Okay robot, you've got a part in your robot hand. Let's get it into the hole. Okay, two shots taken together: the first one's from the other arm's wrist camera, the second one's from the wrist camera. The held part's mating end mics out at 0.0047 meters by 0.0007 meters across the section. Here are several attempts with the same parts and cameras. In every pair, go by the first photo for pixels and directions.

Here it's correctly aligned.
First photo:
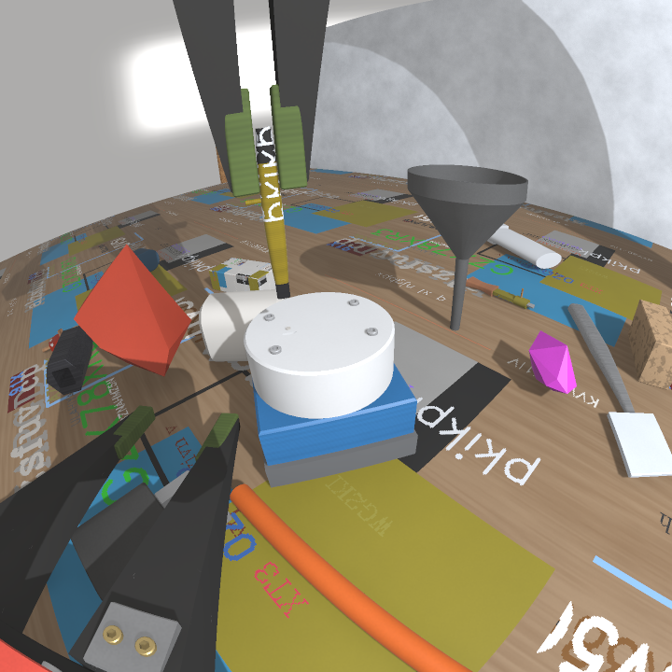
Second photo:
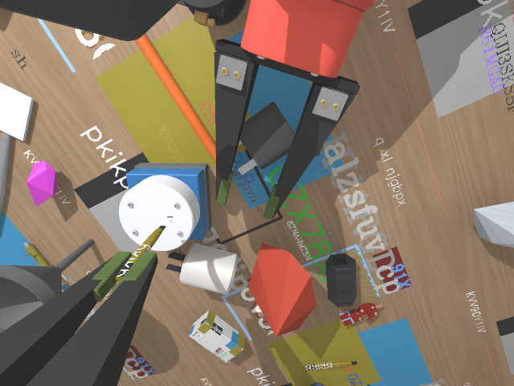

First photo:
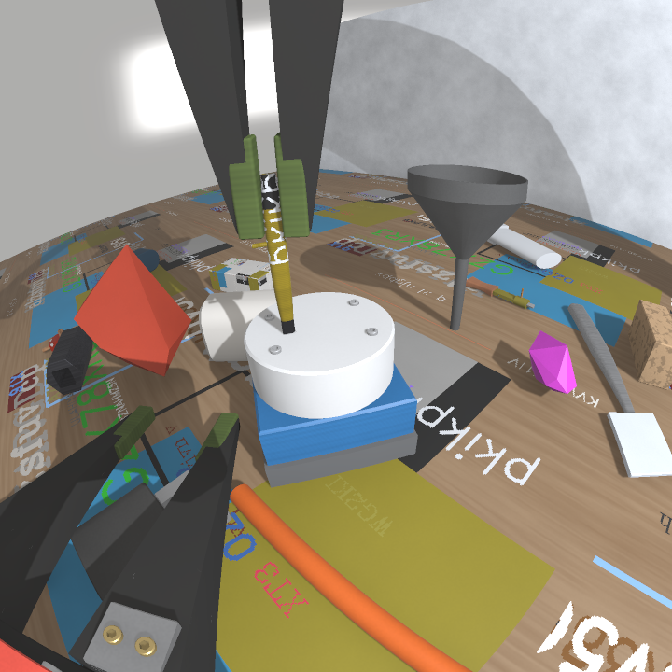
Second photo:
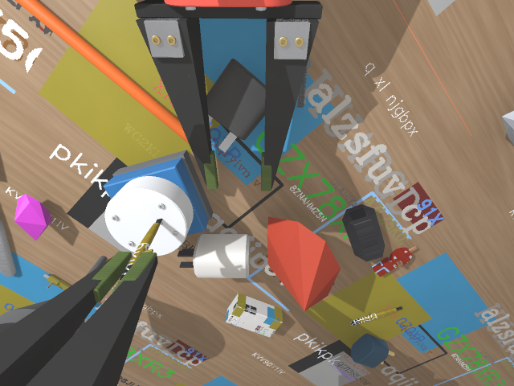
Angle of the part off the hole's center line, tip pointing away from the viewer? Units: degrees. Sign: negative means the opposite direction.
0

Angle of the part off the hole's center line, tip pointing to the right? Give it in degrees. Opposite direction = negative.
0

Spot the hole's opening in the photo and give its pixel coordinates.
(289, 333)

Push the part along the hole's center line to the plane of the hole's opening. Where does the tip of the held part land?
(289, 333)

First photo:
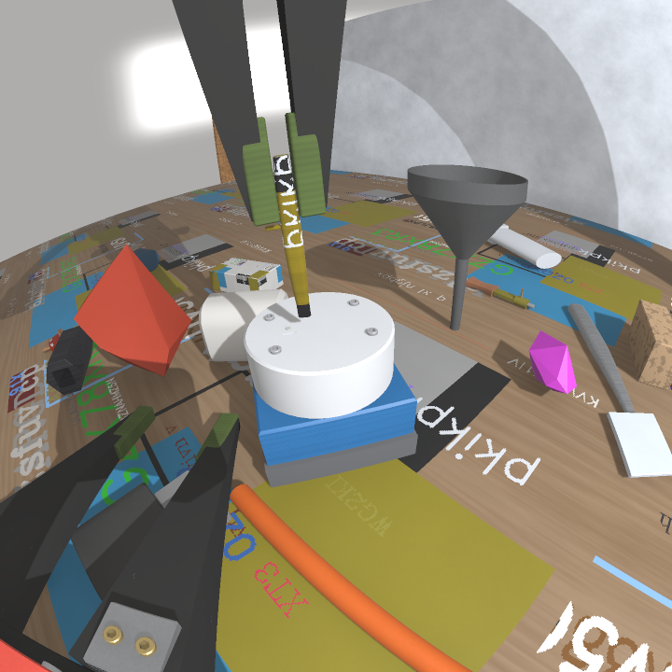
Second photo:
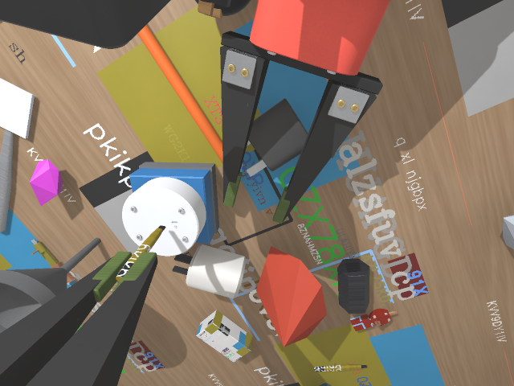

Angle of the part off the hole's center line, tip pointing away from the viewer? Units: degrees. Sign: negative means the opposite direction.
3

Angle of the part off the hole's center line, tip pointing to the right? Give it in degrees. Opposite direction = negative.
2

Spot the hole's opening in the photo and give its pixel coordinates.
(289, 333)

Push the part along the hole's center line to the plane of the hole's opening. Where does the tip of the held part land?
(306, 329)

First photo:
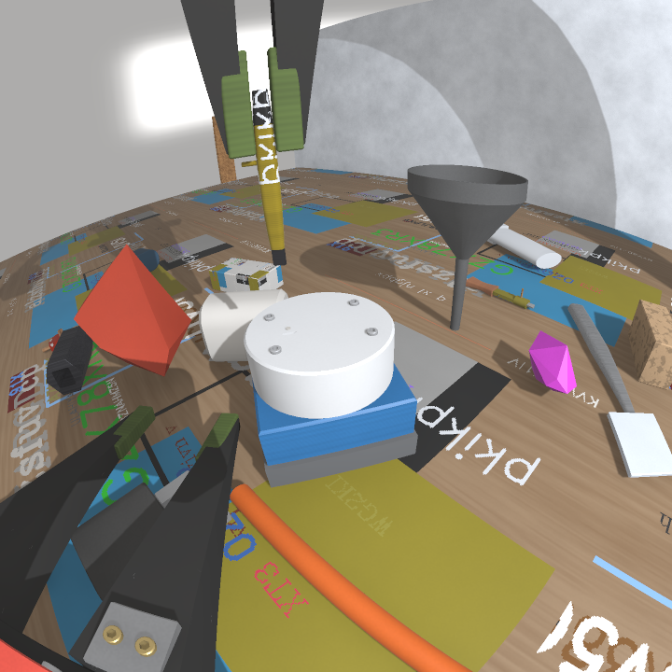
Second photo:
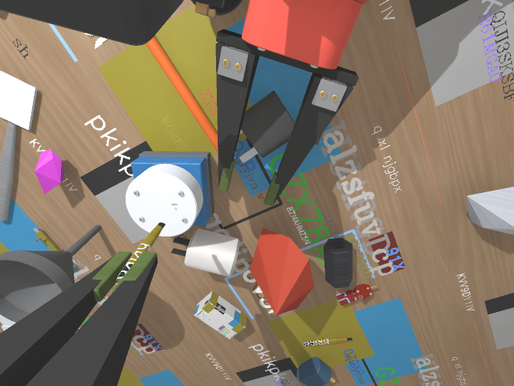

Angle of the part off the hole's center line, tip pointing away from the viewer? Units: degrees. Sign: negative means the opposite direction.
0

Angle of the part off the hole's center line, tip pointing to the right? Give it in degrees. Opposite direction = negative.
0

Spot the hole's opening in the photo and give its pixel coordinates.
(289, 333)

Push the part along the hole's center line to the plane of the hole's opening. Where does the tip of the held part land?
(289, 331)
